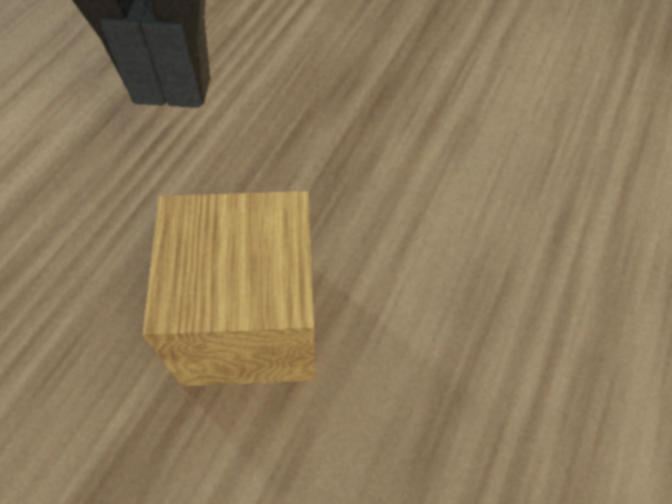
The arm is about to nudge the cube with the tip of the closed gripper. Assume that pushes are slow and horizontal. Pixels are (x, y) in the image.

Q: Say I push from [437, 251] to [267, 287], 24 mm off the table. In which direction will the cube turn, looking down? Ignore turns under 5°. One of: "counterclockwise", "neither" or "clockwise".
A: neither
